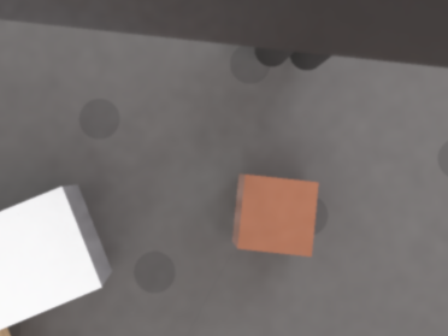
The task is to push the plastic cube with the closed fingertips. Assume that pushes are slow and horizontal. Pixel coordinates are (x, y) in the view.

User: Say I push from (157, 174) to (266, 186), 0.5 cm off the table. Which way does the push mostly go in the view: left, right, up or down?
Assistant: right

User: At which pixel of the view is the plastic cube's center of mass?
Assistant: (273, 213)

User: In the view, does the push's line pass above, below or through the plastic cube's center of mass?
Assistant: Above it

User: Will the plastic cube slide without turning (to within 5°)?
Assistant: No.
